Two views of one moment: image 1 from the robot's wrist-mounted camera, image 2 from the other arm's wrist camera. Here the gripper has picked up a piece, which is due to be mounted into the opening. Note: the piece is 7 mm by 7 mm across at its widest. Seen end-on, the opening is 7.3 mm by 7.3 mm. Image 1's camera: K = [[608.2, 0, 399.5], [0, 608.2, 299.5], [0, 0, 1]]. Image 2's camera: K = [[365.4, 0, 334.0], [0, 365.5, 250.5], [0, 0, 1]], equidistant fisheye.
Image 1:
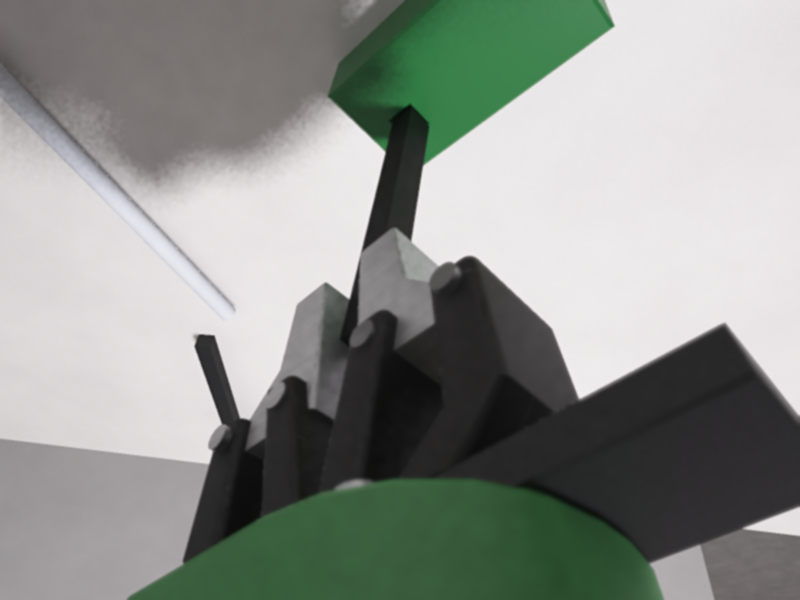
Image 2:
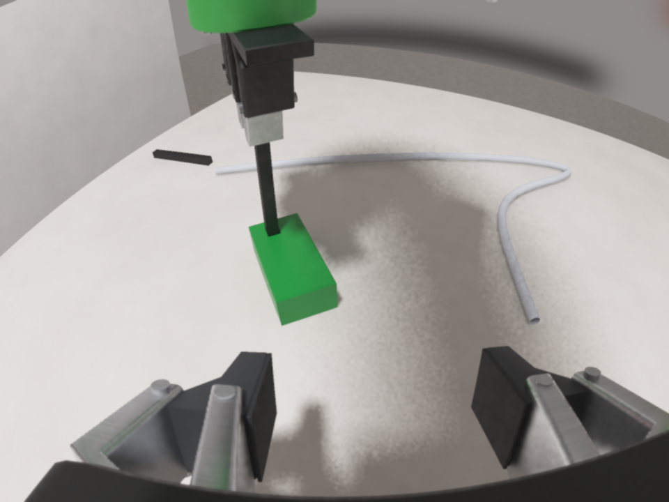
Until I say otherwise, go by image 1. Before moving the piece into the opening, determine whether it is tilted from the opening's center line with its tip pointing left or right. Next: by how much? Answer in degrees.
Right, 2 deg
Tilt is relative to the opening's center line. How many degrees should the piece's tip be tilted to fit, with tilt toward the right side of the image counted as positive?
-2°
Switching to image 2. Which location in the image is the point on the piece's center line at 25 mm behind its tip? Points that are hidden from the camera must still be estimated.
(267, 195)
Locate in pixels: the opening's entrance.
(273, 231)
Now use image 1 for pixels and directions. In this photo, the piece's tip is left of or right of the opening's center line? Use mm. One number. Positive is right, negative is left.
0.6
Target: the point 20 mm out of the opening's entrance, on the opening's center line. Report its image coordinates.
(403, 165)
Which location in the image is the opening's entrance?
(409, 122)
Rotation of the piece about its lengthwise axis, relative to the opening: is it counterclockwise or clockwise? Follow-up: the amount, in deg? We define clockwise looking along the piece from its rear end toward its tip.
0 deg
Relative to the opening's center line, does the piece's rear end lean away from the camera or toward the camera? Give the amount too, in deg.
Toward, 2 deg
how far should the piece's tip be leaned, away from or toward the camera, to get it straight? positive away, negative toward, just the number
-2°
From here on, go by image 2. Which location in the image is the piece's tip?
(272, 231)
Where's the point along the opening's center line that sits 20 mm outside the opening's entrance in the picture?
(268, 203)
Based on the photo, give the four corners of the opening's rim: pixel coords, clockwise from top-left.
(265, 229), (277, 225), (280, 233), (268, 236)
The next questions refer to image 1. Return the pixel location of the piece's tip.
(410, 124)
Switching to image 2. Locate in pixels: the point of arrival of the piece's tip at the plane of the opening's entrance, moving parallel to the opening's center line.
(272, 231)
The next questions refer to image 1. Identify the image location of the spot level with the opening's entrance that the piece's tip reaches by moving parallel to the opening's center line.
(411, 123)
